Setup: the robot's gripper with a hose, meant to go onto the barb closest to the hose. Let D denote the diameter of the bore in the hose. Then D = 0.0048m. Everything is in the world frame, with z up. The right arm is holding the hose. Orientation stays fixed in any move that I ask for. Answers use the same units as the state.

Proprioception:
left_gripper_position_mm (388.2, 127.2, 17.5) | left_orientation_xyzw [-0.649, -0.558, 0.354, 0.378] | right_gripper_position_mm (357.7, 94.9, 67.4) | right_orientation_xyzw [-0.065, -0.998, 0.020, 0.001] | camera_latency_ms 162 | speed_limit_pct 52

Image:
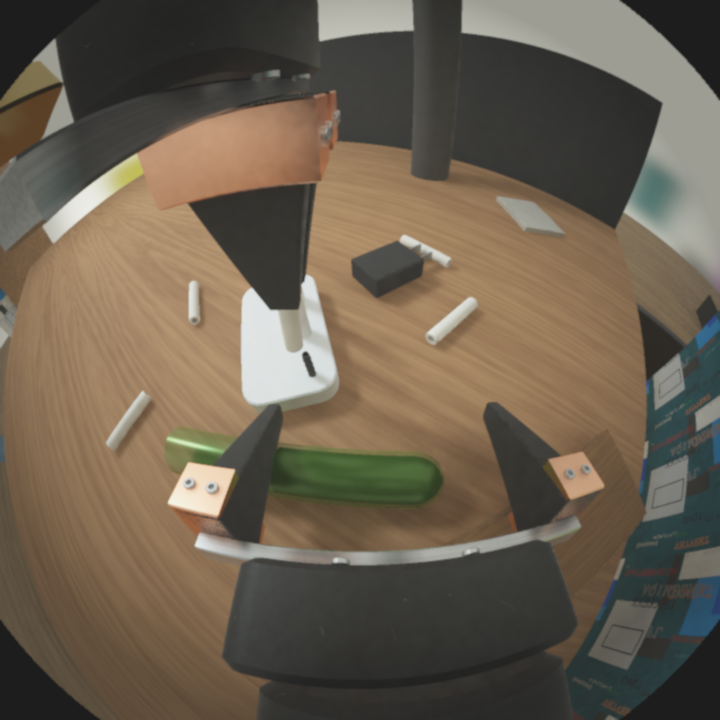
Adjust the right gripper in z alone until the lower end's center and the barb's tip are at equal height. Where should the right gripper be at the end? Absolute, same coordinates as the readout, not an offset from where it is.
(357.7, 94.9, 64.1)
